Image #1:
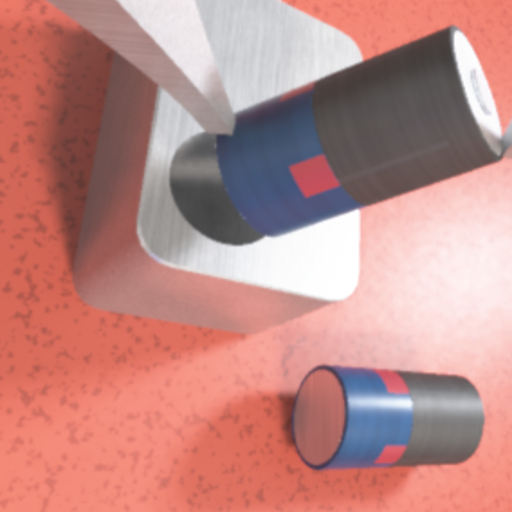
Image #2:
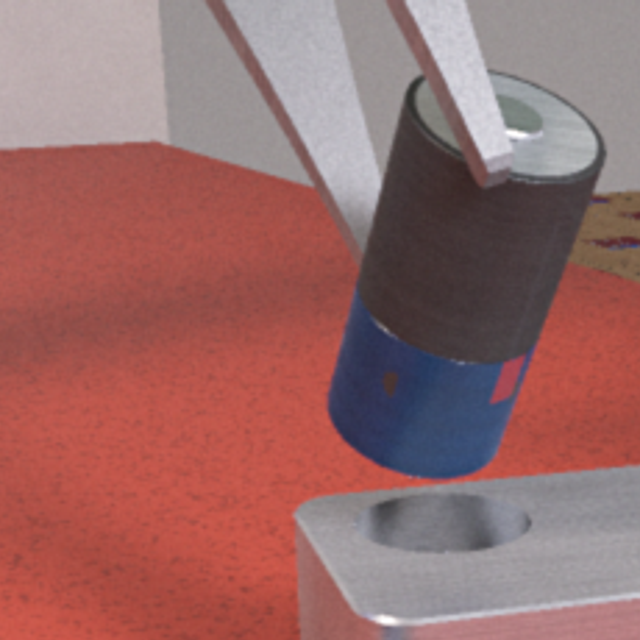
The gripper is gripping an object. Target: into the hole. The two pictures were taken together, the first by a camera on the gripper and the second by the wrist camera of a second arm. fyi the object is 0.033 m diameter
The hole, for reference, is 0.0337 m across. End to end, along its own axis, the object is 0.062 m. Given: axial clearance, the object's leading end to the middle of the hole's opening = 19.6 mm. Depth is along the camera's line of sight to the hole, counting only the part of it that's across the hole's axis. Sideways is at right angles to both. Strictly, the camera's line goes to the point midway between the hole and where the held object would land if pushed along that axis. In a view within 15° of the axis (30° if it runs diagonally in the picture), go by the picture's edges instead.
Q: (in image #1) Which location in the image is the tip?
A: (256, 176)
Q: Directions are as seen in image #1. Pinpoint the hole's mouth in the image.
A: (229, 187)
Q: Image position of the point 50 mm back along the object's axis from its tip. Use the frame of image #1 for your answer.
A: (436, 109)
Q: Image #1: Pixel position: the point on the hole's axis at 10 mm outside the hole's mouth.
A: (247, 174)
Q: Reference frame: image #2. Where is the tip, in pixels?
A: (413, 420)
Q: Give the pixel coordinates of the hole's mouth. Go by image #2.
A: (442, 521)
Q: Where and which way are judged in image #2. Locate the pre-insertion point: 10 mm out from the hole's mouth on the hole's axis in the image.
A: (442, 471)
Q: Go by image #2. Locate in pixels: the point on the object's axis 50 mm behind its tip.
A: (488, 183)
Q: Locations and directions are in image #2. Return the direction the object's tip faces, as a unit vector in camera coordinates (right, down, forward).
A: [-0.27, 0.65, 0.71]
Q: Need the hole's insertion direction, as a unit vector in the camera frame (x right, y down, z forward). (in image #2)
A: [0.00, 0.91, 0.42]
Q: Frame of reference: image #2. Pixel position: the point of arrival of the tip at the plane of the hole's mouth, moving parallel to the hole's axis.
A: (415, 520)
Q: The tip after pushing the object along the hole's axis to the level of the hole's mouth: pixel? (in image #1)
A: (220, 201)
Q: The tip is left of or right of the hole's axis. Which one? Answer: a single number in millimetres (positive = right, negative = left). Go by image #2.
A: -5.2
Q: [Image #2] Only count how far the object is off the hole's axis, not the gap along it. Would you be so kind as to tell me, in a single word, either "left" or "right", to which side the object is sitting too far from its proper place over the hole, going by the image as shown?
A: left
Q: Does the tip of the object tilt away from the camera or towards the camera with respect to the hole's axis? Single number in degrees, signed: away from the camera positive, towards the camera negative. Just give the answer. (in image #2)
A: 23
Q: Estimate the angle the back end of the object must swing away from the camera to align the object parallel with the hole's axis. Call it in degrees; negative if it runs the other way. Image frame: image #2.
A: 23
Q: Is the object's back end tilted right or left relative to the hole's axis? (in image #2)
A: Right
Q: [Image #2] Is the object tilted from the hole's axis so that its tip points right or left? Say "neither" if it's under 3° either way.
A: Left
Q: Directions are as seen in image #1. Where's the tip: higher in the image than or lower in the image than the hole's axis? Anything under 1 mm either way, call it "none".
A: Lower
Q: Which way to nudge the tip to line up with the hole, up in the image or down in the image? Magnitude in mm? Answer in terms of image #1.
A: Up, 1.7 mm
